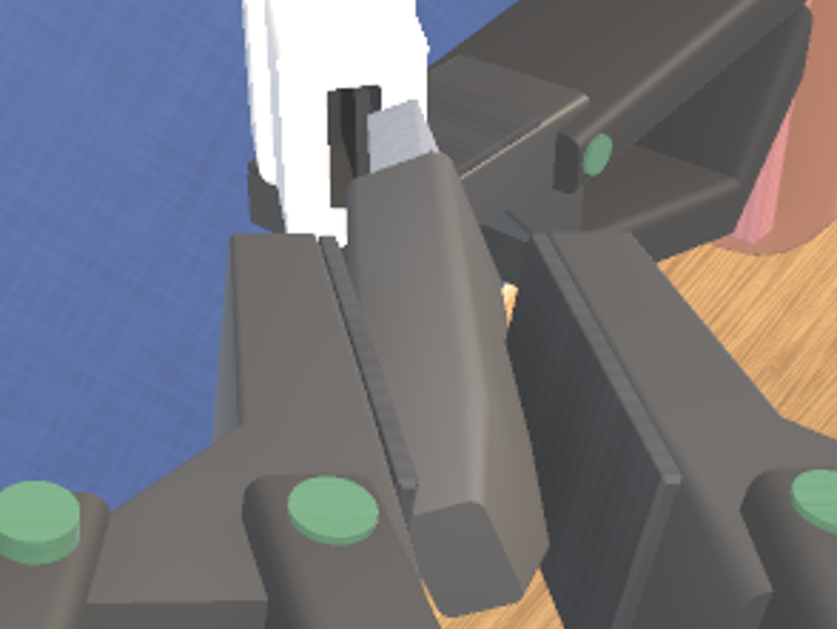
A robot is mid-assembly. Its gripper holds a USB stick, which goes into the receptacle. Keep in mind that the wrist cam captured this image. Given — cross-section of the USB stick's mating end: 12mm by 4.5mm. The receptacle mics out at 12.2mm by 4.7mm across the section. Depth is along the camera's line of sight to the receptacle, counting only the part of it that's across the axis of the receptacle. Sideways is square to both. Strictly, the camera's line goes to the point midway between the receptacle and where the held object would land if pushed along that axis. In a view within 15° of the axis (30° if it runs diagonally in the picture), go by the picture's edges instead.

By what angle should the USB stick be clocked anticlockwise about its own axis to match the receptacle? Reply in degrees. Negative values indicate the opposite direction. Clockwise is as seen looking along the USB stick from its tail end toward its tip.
-19.6
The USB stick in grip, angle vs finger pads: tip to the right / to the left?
Right
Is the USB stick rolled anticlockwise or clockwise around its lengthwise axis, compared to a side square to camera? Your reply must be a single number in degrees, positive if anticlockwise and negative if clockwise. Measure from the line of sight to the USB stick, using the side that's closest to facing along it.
+14.0
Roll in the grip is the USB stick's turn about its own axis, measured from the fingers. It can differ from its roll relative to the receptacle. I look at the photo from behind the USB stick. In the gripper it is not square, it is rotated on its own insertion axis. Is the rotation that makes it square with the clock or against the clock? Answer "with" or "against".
with
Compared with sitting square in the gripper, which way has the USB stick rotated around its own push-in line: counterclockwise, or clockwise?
It has rotated counterclockwise, by 28.2 degrees.
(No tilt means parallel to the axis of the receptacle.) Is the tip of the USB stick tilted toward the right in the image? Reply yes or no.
yes
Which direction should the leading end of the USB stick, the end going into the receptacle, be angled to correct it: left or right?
left
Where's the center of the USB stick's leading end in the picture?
[415, 161]
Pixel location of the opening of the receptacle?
[355, 148]
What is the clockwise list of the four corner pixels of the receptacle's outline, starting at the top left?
[325, 90], [380, 83], [382, 204], [330, 210]
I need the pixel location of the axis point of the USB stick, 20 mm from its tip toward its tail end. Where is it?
[429, 290]
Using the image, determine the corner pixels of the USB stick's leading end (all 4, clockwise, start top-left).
[365, 114], [416, 95], [462, 207], [413, 223]
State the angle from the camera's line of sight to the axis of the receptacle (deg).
30.3
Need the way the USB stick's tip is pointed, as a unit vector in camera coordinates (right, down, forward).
[0.12, -0.59, 0.80]
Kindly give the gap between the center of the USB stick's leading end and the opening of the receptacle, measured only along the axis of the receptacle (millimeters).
2
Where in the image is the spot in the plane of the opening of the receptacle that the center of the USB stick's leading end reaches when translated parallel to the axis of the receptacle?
[410, 148]
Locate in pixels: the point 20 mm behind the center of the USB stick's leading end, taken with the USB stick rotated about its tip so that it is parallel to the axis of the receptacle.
[461, 290]
